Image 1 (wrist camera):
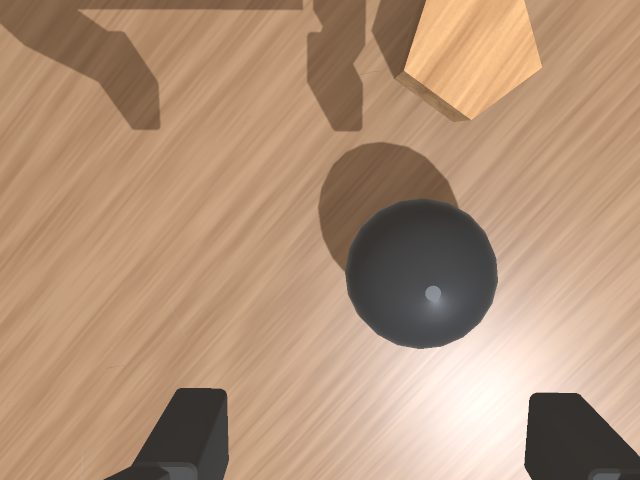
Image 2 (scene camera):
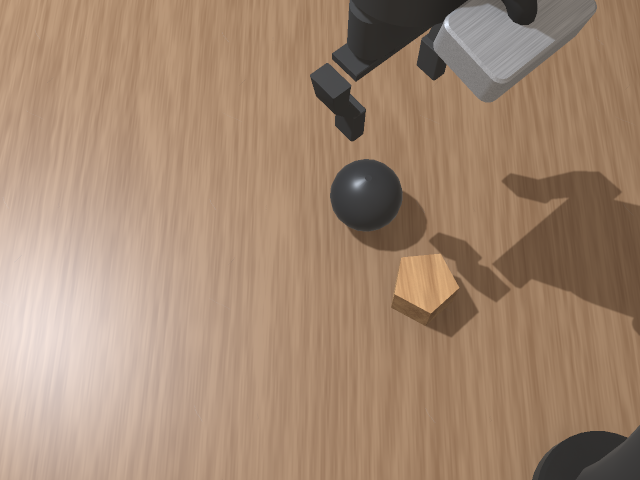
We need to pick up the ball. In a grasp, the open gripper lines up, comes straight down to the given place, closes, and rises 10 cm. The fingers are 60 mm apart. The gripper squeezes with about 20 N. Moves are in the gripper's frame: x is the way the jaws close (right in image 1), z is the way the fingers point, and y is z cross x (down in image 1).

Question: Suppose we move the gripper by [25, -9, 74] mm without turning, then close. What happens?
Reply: It slips out of the fingers as they lift.

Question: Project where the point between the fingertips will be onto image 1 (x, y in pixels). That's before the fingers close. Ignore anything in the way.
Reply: [435, 288]
